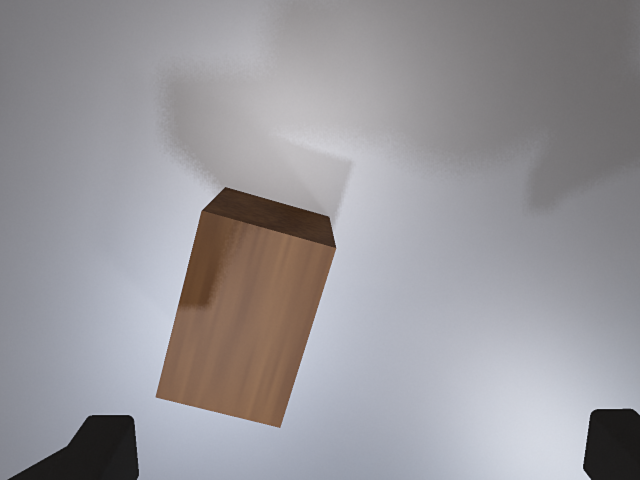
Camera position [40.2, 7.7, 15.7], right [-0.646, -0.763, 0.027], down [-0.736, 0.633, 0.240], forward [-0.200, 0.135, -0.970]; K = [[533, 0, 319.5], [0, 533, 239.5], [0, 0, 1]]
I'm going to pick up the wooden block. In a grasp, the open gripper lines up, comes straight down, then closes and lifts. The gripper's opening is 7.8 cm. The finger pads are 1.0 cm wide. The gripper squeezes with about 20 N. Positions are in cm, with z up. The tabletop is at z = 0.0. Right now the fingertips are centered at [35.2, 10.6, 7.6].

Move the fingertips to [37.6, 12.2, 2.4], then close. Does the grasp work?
Yes.

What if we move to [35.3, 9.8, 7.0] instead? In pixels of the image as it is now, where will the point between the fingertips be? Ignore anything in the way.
[394, 395]

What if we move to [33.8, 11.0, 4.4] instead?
[375, 412]
